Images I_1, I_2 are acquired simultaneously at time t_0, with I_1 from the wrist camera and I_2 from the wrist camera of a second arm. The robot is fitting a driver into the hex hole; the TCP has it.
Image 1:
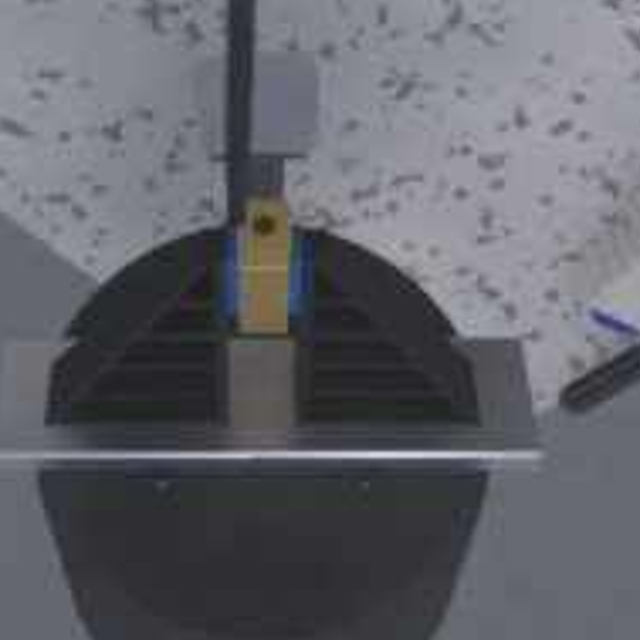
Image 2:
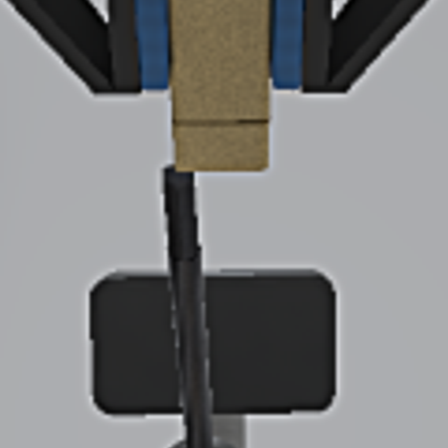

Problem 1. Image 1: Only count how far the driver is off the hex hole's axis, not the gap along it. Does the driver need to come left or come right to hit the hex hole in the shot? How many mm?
Right, 4 mm

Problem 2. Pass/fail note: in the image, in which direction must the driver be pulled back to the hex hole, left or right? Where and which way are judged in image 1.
Right

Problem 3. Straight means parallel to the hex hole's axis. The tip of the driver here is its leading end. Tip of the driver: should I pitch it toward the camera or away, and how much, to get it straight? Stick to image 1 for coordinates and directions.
Toward, 2°

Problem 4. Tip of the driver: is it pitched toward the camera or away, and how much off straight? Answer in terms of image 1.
Away, 2°

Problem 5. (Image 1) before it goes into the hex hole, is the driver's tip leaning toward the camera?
no

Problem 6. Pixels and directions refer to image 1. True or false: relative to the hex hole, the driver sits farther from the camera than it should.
False
